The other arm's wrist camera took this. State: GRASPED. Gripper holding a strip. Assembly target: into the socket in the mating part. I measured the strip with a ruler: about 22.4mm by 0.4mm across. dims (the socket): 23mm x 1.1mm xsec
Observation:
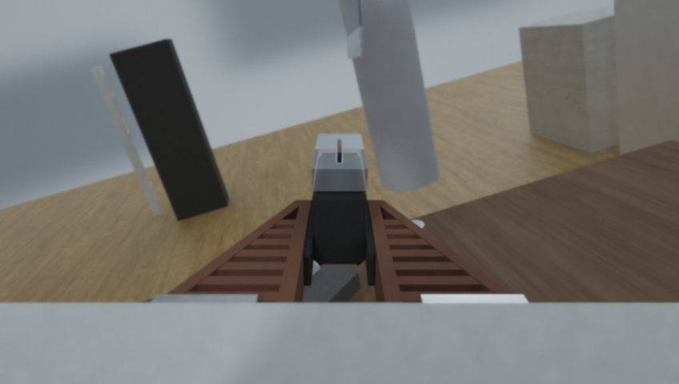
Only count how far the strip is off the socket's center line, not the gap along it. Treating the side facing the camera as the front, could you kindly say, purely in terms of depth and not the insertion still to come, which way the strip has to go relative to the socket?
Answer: Toward the back

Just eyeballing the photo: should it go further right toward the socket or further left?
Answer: It should go further left.

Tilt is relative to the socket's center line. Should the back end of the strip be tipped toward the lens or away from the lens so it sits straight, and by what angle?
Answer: Toward the lens, 5°

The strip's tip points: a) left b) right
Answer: b

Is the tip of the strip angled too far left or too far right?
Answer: Too far right
